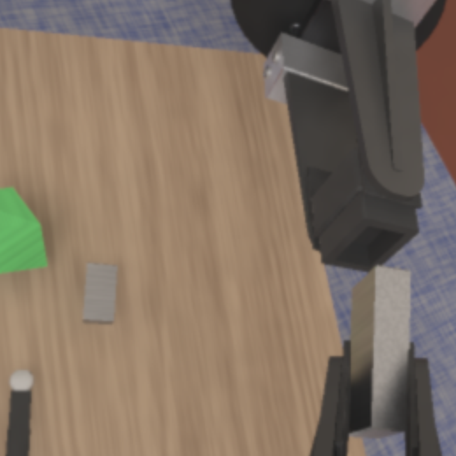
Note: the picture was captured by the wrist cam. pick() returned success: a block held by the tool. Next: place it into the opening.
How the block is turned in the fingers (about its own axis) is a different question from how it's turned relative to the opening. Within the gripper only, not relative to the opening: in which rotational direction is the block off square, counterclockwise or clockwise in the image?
Clockwise

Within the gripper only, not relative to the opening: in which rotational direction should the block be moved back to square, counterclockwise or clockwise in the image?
Counterclockwise

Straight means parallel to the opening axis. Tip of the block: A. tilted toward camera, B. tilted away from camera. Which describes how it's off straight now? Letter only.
A

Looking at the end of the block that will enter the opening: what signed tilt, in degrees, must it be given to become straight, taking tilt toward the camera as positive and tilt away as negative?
-7.2°

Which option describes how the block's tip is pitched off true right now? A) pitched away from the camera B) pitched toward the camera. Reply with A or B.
B

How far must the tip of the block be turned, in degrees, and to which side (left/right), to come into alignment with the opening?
7.4 degrees, left

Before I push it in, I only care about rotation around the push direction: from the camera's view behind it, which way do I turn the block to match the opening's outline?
Clockwise

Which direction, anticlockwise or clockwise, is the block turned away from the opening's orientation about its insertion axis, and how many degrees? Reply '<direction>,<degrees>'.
anticlockwise,10.6

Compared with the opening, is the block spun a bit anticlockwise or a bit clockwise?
anticlockwise

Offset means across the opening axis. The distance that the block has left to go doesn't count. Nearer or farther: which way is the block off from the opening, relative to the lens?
Nearer
